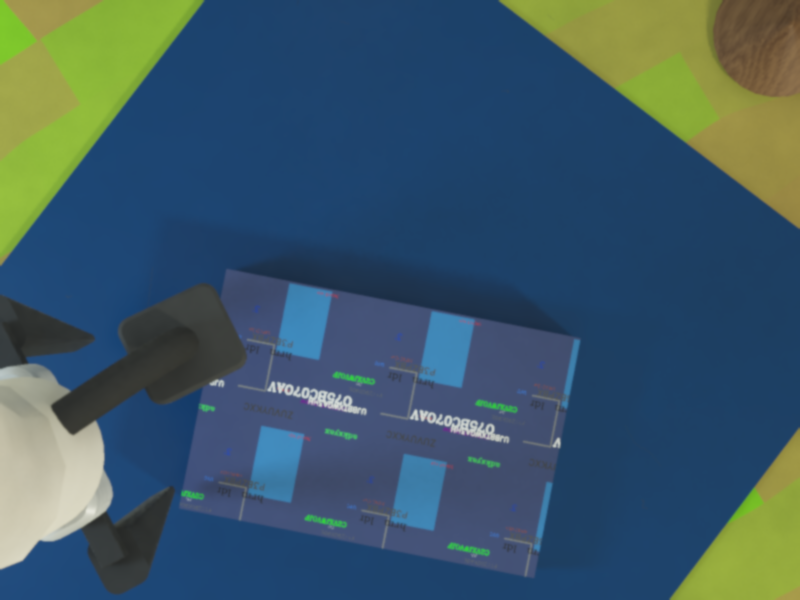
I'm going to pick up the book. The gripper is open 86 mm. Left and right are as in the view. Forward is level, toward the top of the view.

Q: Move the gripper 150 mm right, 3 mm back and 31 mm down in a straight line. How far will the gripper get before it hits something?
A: About 73 mm
